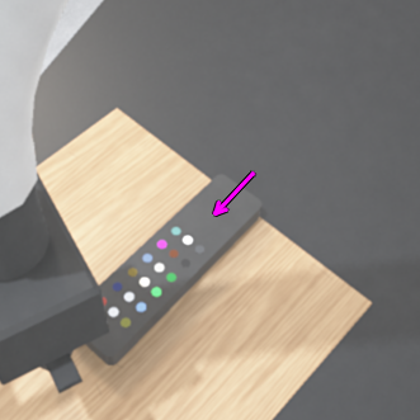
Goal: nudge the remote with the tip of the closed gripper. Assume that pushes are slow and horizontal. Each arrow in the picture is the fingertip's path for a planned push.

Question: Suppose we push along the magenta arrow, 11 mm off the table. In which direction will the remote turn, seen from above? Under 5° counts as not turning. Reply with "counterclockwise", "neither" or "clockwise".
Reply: neither
